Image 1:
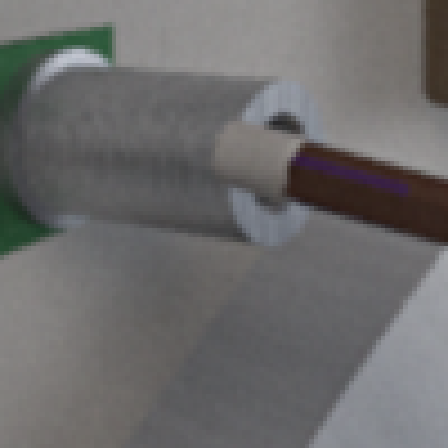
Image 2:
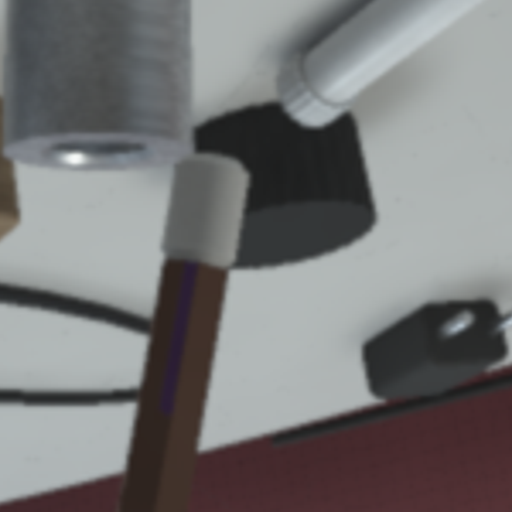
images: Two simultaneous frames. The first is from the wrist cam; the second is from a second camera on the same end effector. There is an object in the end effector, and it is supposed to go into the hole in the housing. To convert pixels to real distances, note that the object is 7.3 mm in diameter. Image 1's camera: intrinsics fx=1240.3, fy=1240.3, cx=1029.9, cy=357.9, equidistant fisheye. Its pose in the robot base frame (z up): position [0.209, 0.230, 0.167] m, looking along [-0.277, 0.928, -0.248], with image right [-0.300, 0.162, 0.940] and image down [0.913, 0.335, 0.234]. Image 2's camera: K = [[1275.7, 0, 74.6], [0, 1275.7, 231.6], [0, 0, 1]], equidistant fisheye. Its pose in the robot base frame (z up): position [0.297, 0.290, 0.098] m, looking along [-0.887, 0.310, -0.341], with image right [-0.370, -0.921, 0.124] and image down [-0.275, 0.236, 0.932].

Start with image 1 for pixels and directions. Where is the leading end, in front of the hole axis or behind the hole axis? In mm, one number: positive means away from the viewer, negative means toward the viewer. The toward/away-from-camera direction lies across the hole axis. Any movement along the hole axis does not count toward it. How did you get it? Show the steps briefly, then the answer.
Image 1: leading end at (224, 150), hole at (279, 163)
Image 2: leading end at (213, 160), hole at (98, 153)
Let g be the gap along the axis, d the offset away from image 1's camera, and s the offset downward in image 1
s ≈ -0.7 mm
In image 1 it looks -6.6 mm out along the axis: 0.8 g + 0.6 d = -6.6
In image 2 it looks 11.3 mm across the axis (right is positive): -0.75 d - 0.67 s = 11.3
Solving: g = 2.6 mm, d = -14.4 mm
So: -14.4
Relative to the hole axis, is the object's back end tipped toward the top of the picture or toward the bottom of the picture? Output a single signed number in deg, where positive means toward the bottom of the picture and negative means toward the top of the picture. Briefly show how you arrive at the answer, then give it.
Leading end at (224, 150)
20 mm back along its center line: (373, 192)
If it were straight, that would be at (366, 167)
The difference has a component of 24.2 px toward the bottom of the picture
At about 9.63 px/mm, that's 24.2 / 9.63 = 2.5 mm
Its back end leans asin(2.5 / 20) = 7° that way, so its leading end points toward the top of the picture
So: 7
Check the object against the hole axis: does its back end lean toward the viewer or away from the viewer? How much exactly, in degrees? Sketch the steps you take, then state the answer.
If it were straight, the object would be seen about 51° from end-on
It's seen about 58° from end-on
Its back end leans 58 - 51 = 7° away from the viewer, so its leading end points toward the viewer
So: 7° away
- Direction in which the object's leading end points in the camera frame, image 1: [-0.96, -0.27, -0.12]
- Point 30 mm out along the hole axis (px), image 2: (98, 439)
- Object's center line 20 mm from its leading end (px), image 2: (178, 361)
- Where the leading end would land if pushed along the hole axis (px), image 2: (213, 134)
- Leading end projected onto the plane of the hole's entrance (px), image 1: (207, 148)
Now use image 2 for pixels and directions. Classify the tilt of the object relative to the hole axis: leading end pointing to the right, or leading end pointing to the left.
Right
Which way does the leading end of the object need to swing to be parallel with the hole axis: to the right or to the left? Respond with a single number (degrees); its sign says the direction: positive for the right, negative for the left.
-10
